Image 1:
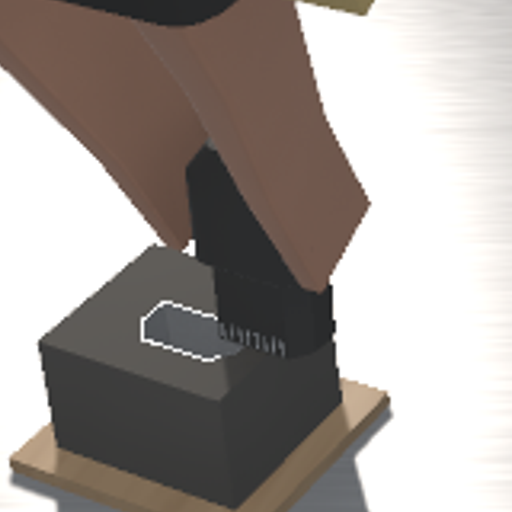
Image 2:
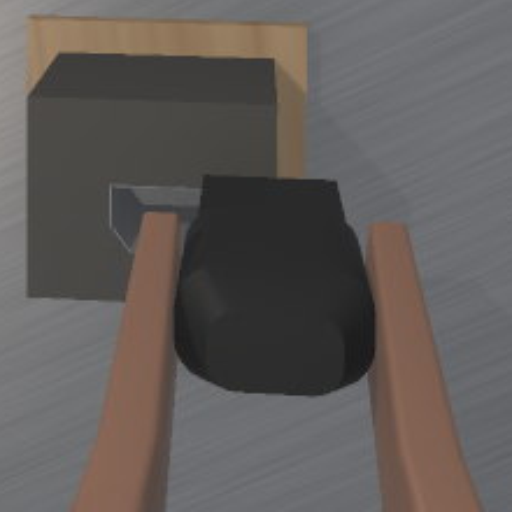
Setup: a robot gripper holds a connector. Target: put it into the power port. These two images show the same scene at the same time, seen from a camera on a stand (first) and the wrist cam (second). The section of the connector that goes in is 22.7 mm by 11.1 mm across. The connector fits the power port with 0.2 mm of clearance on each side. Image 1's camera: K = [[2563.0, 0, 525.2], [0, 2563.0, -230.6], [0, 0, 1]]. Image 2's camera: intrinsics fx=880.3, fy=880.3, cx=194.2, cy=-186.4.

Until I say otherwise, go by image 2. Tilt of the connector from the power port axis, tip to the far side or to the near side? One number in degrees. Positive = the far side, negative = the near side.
+3

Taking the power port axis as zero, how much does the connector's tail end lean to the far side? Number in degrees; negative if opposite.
-3

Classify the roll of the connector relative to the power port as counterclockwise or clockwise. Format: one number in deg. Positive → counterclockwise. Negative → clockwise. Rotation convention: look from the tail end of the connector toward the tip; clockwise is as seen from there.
0
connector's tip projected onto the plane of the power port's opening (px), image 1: (272,343)
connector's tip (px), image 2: (269,209)
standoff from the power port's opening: 2.0 mm
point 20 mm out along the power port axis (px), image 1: (179,246)
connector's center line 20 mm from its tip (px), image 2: (271,267)
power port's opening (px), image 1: (193,332)
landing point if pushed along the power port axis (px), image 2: (269,203)
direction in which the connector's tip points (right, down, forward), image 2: [0.07, 0.01, 1.00]
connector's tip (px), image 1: (271,334)
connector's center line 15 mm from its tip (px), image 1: (264,266)

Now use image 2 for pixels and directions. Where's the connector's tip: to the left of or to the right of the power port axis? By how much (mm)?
15.9 mm right
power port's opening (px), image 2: (176,221)

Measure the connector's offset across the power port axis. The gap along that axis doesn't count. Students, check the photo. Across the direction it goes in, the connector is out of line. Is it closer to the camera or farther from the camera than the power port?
Closer

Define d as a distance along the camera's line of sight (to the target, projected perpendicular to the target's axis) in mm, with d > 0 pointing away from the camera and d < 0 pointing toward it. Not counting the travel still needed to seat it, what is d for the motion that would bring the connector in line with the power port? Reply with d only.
4.7

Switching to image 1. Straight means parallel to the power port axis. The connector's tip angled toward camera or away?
toward

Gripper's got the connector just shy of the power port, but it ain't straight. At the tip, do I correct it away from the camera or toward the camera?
Away

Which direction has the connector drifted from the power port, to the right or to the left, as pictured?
It has drifted to the right.
